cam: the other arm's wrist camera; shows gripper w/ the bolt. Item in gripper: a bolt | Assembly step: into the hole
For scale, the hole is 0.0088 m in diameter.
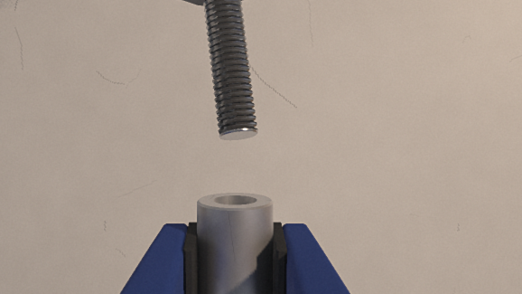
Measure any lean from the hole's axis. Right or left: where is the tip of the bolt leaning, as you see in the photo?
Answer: right

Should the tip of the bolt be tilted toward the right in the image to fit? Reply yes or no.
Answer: no

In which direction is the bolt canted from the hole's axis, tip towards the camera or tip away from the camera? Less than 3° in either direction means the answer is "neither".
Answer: towards

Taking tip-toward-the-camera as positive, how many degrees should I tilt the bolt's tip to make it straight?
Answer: -20 degrees
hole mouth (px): (235, 200)
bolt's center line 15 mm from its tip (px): (229, 63)
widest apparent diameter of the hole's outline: 44 px
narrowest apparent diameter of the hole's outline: 9 px
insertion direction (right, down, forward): [0.00, 0.99, 0.11]
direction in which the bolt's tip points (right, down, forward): [0.12, 0.96, -0.24]
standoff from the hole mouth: 13.0 mm
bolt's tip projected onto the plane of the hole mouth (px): (238, 201)
